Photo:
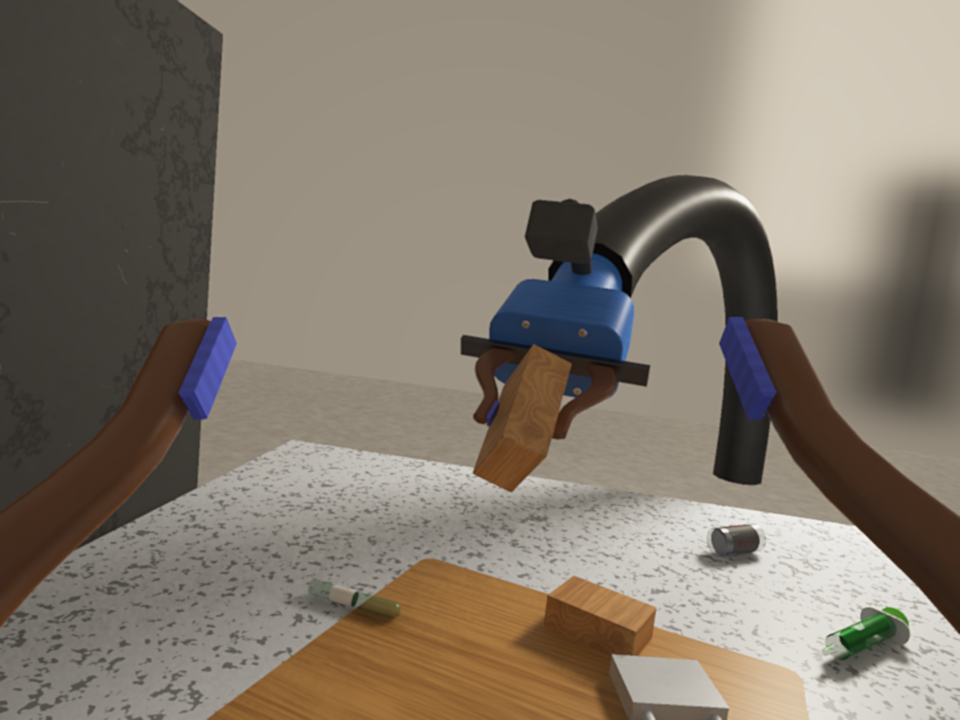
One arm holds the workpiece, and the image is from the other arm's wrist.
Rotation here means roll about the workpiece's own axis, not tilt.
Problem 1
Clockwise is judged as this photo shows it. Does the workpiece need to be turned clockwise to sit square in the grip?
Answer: no

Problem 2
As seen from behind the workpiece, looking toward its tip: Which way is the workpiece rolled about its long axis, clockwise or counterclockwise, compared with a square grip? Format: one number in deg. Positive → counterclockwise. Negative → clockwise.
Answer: 27.3

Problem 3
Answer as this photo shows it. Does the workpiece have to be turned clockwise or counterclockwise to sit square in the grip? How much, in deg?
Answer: 27.3° counterclockwise

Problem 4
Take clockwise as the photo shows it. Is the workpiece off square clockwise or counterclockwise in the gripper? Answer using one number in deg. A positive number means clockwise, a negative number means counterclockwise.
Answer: 27.3
